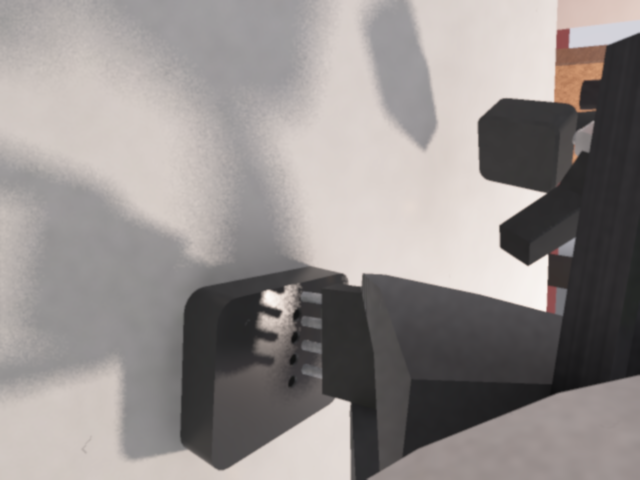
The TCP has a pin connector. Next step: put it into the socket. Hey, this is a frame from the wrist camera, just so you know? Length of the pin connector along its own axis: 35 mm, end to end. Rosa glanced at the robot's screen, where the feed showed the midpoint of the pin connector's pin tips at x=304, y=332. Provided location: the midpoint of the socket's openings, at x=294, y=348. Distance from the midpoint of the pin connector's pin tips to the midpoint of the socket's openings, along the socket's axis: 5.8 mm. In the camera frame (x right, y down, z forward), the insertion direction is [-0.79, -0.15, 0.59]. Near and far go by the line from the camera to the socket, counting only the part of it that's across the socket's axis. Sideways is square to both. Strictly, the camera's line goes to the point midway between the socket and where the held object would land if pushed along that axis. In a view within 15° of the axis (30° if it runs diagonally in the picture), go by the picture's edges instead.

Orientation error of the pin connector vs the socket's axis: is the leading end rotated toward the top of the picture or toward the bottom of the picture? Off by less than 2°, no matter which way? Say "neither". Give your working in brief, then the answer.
Leading end at x=304, y=332
20 mm back along its center line: x=358, y=343
If it were straight, that would be at x=355, y=351
The difference has a component of 7.8 px toward the top of the picture
At about 3.41 px/mm, that's 7.8 / 3.41 = 2.3 mm
Its tail end leans asin(2.3 / 20) = 7° that way, so its leading end points toward the bottom of the picture
So: down

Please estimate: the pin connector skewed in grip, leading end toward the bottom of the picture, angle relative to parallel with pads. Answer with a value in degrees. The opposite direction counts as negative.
6

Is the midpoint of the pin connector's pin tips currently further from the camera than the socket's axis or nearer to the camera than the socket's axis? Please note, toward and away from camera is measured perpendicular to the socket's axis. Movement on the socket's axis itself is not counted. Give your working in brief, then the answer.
Leading end at x=304, y=332, socket at x=294, y=348
Gap along the axis ≈ 5.8 mm
Pushed straight in, it lands at x=290, y=328
Its miss has a component of 11.0 px nearer to the camera
Scale that way ≈ 1.75 px/mm
Offset = 11.0 / 1.75 = 6.3 mm
So: nearer
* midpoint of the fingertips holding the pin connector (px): x=366, y=342
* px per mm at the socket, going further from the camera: 1.7
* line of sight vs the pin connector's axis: 56°
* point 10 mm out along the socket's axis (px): x=318, y=357
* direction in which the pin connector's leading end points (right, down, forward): [-0.83, -0.04, 0.56]
